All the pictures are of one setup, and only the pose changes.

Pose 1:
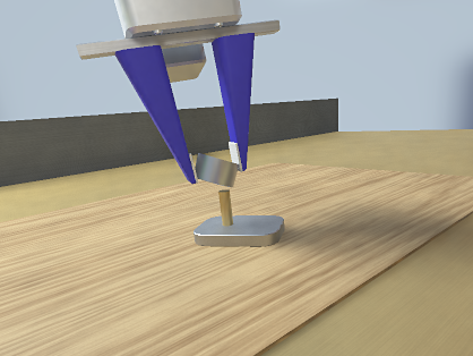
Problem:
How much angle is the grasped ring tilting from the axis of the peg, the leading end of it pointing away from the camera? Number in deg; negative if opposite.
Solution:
-6
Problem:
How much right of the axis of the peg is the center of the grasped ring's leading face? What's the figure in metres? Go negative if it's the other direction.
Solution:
-0.006
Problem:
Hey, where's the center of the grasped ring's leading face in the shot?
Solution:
[213, 181]

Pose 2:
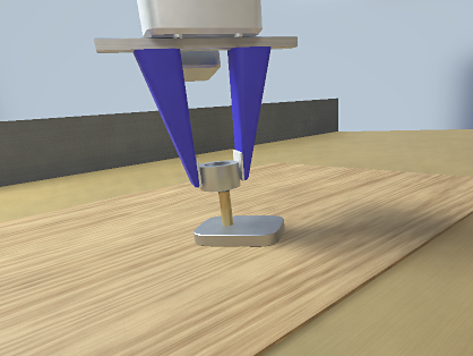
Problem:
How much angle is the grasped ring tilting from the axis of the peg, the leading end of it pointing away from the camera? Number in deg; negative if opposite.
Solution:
0
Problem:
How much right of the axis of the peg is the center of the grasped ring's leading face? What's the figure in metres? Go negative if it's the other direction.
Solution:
-0.002
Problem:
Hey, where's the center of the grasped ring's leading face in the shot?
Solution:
[220, 187]

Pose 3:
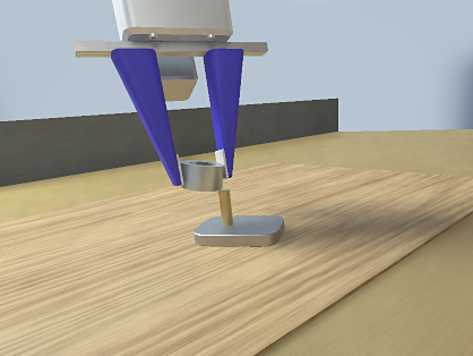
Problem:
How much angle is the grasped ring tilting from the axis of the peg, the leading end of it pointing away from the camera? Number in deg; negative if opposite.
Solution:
0
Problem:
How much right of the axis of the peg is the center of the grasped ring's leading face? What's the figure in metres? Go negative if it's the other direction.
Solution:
-0.014
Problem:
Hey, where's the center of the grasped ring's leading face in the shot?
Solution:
[201, 187]

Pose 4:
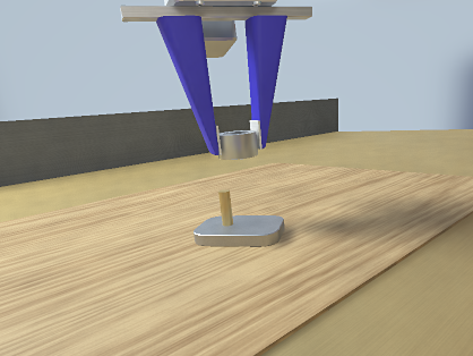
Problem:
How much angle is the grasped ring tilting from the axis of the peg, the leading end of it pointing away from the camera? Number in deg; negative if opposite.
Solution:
+2
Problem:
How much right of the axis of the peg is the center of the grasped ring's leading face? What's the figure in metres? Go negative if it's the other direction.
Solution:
+0.013
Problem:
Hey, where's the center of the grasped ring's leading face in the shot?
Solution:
[238, 156]

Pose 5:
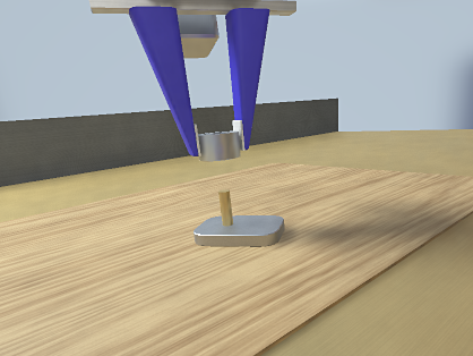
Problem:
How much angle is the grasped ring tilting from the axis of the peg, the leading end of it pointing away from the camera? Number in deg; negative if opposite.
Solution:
0
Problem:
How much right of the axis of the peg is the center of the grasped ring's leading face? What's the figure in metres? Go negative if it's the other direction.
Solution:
0.000
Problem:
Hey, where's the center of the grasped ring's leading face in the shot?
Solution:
[220, 158]

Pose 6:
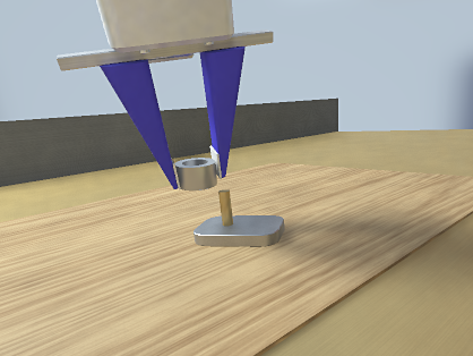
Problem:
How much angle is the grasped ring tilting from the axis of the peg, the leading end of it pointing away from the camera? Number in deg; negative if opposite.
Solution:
+6
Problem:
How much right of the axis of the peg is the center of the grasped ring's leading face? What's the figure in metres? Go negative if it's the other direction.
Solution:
-0.017
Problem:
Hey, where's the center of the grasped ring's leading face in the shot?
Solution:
[197, 184]

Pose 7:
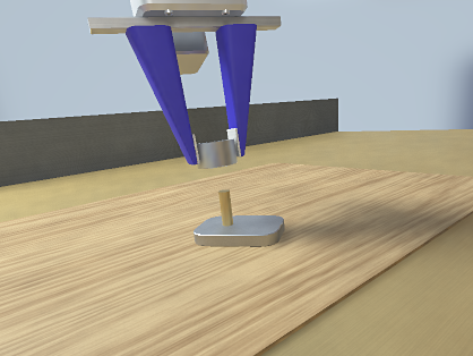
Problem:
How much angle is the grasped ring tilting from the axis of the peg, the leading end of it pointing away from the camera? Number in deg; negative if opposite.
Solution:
-3
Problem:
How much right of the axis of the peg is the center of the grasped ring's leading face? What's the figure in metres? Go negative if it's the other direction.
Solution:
-0.002
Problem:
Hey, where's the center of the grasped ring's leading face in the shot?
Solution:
[217, 165]

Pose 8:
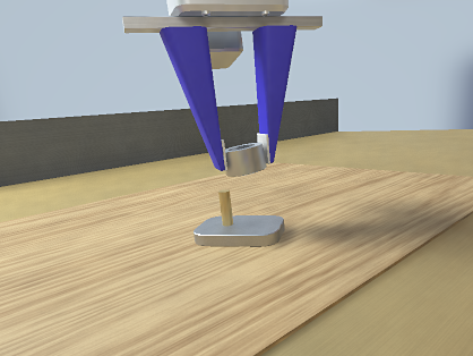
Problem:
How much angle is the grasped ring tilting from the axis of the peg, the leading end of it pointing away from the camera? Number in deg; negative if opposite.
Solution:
+1
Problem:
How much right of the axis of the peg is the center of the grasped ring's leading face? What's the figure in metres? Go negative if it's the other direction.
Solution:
+0.017
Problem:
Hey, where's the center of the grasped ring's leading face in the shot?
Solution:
[246, 171]
